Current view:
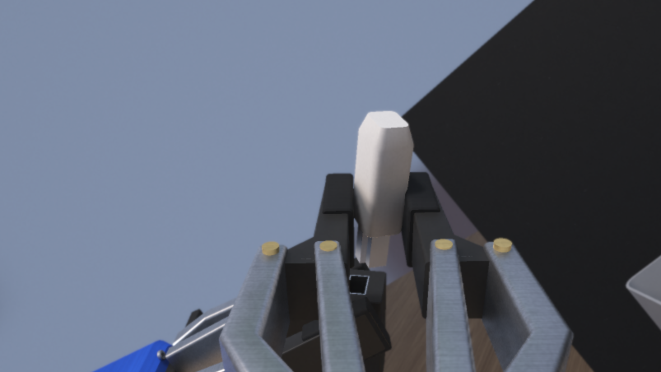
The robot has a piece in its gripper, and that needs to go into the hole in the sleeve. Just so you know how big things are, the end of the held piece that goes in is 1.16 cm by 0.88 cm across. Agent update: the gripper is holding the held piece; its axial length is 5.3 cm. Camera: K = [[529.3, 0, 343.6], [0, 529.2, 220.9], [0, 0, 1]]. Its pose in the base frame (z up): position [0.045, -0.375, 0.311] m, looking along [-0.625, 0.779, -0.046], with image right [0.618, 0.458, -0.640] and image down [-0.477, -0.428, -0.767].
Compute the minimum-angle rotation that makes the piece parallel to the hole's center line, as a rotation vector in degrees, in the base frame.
[-1, -7, 1]
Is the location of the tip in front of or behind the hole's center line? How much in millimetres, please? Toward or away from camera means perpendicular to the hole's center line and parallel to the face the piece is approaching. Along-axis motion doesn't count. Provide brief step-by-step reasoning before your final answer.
Tip at (371, 257), hole at (357, 284)
Gap along the axis ≈ 21.5 mm
Pushed straight in, it lands at (371, 305)
Its miss has a component of 21.2 px toward the viewer
Scale that way ≈ 1.51 px/mm
Offset = 21.2 / 1.51 = 14.0 mm
Answer: 14.0 mm in front
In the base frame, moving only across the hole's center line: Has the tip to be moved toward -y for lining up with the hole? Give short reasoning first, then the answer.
Move to the right ≈ -5.4 mm, along [0.64, 0.43, -0.63]
Move away from the viewer ≈ 14.0 mm, along [-0.31, 0.90, 0.30]
y: -5.4 × 0.43 + 14.0 × 0.9 = 10.3 mm
Answer: no
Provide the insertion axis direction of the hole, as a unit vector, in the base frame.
[-0.70, 0.00, -0.71]
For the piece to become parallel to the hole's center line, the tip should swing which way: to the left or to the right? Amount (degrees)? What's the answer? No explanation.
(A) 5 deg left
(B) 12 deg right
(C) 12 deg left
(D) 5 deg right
D
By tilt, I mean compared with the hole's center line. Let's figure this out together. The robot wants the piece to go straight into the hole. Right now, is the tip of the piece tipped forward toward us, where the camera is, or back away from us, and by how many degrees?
Back away from us, 4 degrees.
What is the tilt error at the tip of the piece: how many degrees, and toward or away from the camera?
4° away from the camera
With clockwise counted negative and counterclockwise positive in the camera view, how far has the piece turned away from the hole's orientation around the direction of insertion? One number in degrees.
+27°
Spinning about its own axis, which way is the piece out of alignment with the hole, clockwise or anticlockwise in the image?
It's out anticlockwise.
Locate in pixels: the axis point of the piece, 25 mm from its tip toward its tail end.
(378, 198)
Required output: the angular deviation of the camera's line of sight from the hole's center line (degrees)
55
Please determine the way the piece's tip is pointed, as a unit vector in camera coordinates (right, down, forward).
[-0.07, 0.84, 0.54]
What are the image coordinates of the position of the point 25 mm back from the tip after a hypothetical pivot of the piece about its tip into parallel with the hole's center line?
(371, 195)
